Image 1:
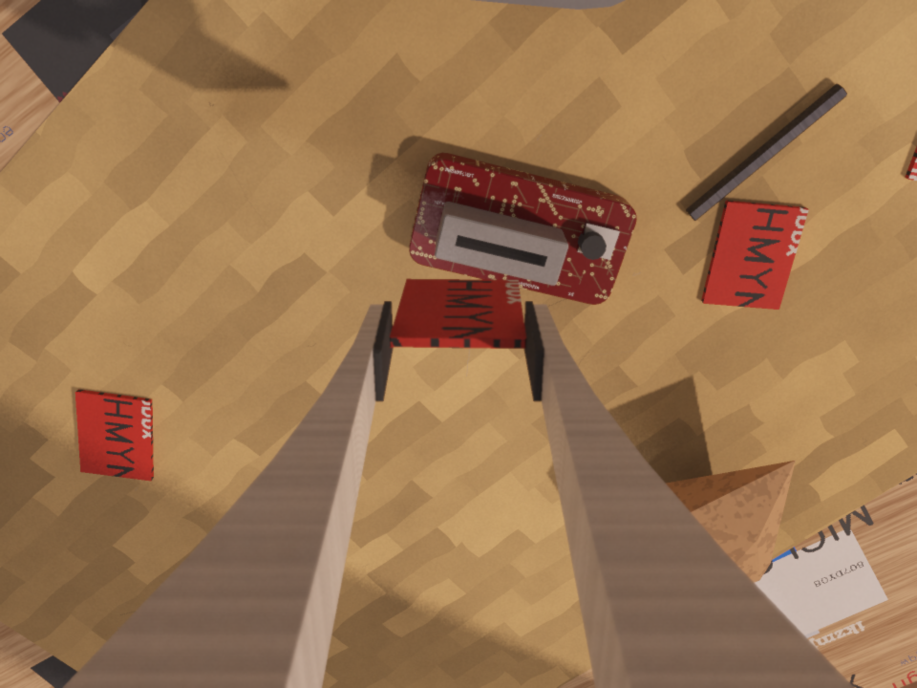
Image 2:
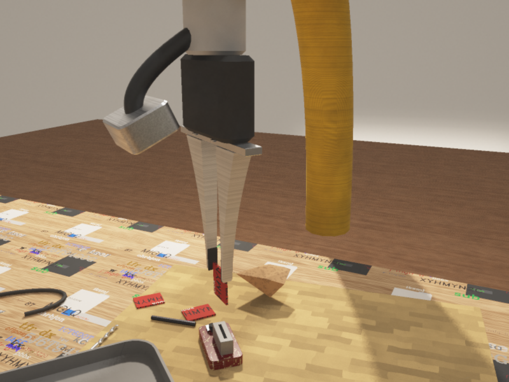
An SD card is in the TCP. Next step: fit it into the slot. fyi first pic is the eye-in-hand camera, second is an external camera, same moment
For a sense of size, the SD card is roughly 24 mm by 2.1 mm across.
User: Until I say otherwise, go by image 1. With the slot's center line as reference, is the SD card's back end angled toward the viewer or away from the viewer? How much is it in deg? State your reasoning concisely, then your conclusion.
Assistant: If it were straight, the SD card would be seen about 21° from end-on
It's seen about 19° from end-on
Its back end leans 21 - 19 = 2° toward the viewer, so its leading end points away from the viewer
So: Toward, 2 deg
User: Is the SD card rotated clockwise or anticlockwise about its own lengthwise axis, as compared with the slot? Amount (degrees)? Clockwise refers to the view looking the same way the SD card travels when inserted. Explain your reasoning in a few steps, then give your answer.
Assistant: Across its leading end, its midline runs from (406, 283) to (518, 284)
Matched to the slot, that would run from (407, 270) to (516, 296)
So it's rolled about 14° anticlockwise
So: Anticlockwise, 14 deg
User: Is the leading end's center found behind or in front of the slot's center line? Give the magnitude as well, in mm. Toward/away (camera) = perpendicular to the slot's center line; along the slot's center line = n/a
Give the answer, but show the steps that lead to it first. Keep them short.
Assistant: Image 1: leading end at (462, 283), slot at (501, 251)
Image 2: leading end at (221, 299), slot at (222, 331)
Let g be the gap along the axis, d the offset away from image 1's camera, and s the offset to the right in image 1
s ≈ -10.1 mm
In image 1 it looks 5.3 mm out along the axis: 0.32 g + 0.95 d + 0.07 s = 5.3
In image 2 it looks 27.8 mm out along the axis: 0.84 g + 0.29 d + 0.45 s = 27.8
Solving: g = 41.1 mm, d = -7.5 mm
So: In front, 7.5 mm
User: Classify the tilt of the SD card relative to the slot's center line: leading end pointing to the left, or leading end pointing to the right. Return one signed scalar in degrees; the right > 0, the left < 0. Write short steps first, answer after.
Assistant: Leading end at (462, 283)
30 mm back along its center line: (458, 338)
If it were straight, that would be at (463, 342)
The difference has a component of 4.7 px to the left
At about 5.6 px/mm, that's 4.7 / 5.6 = 0.8 mm
Its back end leans asin(0.8 / 30) = 2° that way, so its leading end points to the right
So: 2
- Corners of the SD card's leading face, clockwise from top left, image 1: (406, 278), (518, 279), (518, 288), (406, 287)
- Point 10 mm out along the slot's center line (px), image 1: (503, 263)
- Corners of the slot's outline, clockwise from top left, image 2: (218, 324), (221, 324), (227, 338), (224, 338)
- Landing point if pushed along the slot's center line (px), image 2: (222, 338)
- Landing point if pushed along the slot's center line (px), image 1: (461, 228)
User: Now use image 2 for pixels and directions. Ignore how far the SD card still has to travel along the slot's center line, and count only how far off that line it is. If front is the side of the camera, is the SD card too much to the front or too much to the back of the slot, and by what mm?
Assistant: Too much to the front, 12.4 mm.
